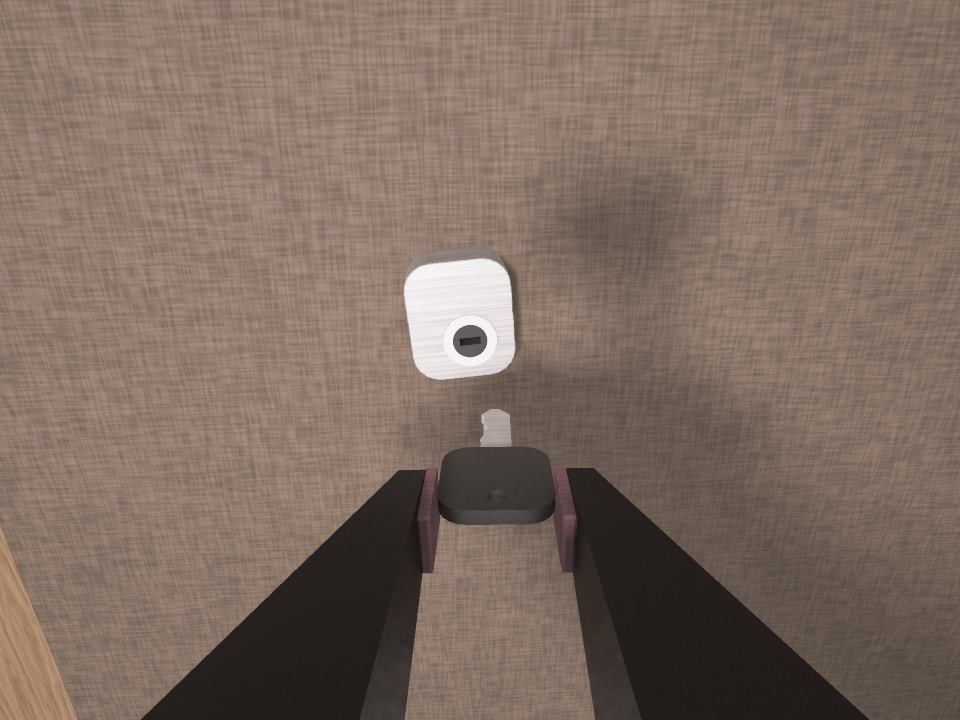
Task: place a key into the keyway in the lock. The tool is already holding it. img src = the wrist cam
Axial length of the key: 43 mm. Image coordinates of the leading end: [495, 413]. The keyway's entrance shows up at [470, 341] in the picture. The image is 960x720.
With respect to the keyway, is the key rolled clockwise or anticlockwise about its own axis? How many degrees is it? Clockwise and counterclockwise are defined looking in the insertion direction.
clockwise, 3.9°
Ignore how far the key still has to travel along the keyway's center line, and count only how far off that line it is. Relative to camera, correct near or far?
Far
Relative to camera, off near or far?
Near
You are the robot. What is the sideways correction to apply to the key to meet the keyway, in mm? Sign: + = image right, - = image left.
-4.1 mm
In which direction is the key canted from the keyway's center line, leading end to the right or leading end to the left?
right
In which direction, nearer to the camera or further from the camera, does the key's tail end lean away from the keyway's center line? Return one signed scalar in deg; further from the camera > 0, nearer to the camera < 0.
-1.4
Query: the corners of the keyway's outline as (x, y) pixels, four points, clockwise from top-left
[459, 338], [480, 336], [480, 343], [460, 345]
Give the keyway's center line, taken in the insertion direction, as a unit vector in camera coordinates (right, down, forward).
[-0.06, -0.38, 0.92]
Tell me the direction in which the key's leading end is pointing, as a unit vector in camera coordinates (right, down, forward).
[0.02, -0.37, 0.93]
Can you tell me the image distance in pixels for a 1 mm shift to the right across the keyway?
2.6
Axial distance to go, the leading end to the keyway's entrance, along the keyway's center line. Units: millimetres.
75.7 mm
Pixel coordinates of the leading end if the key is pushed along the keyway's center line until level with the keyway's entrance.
[477, 319]
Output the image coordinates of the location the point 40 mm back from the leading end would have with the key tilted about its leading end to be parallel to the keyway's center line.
[512, 510]
